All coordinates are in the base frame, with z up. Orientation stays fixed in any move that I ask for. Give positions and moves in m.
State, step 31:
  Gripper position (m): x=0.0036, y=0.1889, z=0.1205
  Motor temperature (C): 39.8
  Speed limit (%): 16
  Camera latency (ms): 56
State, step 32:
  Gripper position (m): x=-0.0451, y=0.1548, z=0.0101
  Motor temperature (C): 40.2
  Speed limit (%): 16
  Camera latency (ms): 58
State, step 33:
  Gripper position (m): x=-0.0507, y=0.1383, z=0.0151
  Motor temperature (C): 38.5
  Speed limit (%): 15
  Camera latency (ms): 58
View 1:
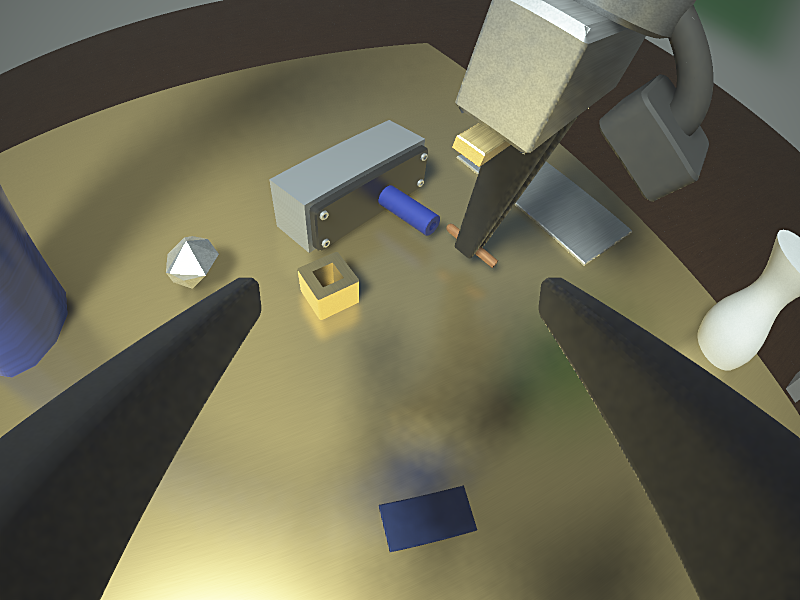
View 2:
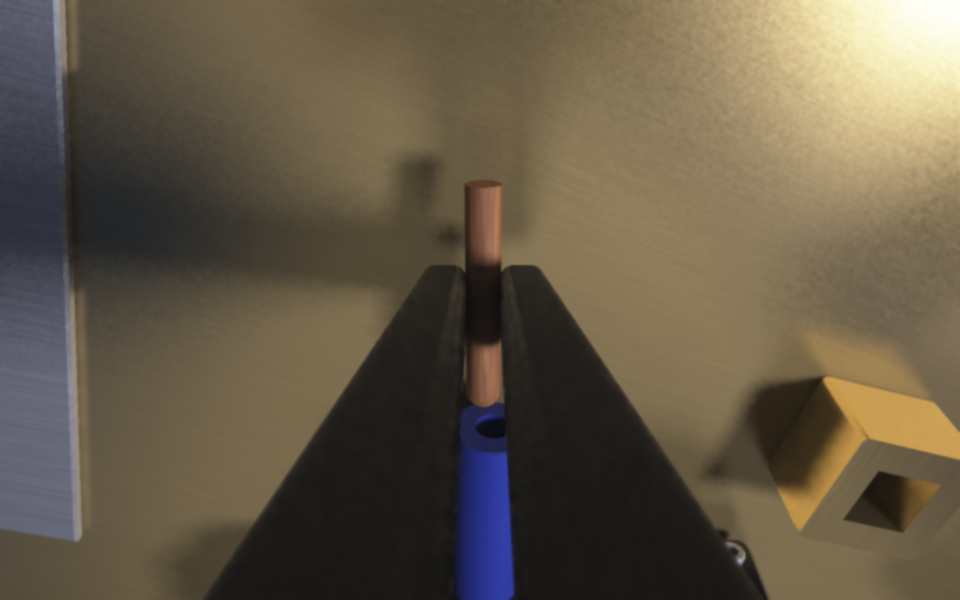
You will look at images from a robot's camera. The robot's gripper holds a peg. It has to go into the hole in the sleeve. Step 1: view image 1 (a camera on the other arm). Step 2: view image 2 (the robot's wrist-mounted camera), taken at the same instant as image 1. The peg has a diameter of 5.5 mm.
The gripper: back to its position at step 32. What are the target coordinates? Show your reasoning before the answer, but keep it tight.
Now at x=-0.0507, y=0.1383, z=0.0151
Move by x=0.0056, y=0.0165, z=-0.0050
x: -0.0507 + 0.0056 = -0.0451
y: 0.1383 + 0.0165 = 0.1548
z: 0.0151 - 0.0050 = 0.0101
So: x=-0.0451, y=0.1548, z=0.0101
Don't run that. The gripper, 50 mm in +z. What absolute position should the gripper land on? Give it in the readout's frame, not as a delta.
x=-0.0507, y=0.1383, z=0.0651
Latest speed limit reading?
15%
